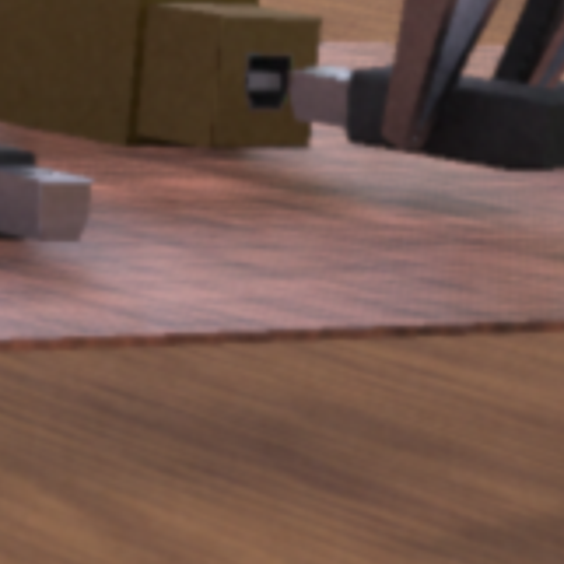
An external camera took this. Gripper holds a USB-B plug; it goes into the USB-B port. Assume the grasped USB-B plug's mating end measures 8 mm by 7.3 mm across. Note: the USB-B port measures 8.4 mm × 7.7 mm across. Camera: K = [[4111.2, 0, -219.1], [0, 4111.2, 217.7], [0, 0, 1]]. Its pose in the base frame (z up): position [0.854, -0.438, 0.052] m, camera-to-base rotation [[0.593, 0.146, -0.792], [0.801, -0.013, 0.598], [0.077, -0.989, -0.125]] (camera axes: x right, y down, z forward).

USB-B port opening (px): (267, 82)
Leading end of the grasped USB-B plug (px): (308, 93)
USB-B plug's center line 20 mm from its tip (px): (414, 110)
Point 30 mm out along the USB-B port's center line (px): (413, 107)
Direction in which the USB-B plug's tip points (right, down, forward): [-0.66, -0.15, 0.74]
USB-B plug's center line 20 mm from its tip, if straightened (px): (406, 110)
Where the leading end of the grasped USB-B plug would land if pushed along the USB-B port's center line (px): (271, 86)
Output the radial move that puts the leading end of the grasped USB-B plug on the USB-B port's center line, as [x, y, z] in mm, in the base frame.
[0.0, -0.8, 0.6]
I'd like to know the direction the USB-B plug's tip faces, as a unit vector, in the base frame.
[-1.00, -0.08, 0.00]
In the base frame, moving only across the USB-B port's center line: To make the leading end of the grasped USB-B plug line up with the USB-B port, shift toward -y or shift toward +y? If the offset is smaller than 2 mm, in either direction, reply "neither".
neither
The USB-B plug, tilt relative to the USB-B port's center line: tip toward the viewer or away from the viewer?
Toward
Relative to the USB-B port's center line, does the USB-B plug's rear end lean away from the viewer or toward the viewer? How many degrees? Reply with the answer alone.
Away, 5°
